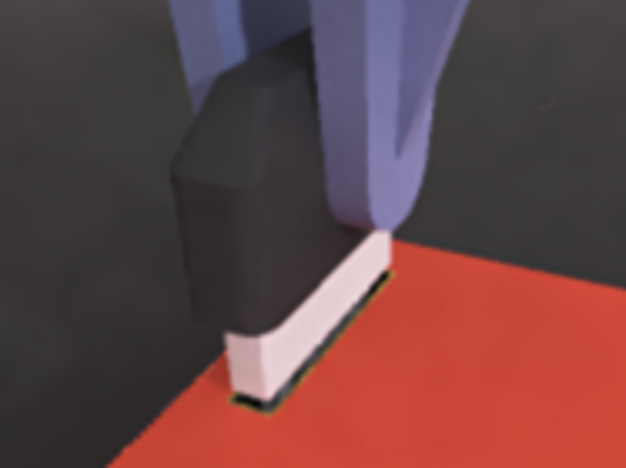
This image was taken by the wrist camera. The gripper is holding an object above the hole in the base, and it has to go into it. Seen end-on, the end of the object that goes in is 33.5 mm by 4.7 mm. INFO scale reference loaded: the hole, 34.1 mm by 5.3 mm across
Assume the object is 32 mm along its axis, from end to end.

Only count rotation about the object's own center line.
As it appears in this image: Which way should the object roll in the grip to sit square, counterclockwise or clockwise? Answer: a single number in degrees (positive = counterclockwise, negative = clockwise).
-2

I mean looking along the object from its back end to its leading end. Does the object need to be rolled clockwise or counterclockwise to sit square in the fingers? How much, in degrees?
Clockwise, 2°

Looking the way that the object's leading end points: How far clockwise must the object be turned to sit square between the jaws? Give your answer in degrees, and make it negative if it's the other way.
+2
